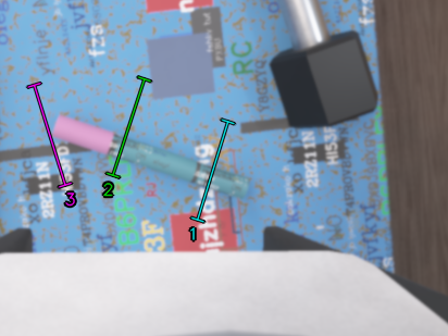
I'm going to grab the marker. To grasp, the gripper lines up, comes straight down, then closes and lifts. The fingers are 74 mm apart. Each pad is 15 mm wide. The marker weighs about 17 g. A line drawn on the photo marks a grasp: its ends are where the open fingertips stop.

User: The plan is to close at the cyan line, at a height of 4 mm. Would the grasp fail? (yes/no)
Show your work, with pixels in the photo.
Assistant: Open fingertips: (197, 219) and (227, 121)
Way in: clear.
The fingers overlap it by 12 mm from their tips.
Width at the pads: 15 mm
Once gripped, the pads press on it head-on.
Weight: about 17 g
Center of mass: (150, 157), 46 mm horizontally from the middle of where it's gripped
The pads can hold that.
Answer: no
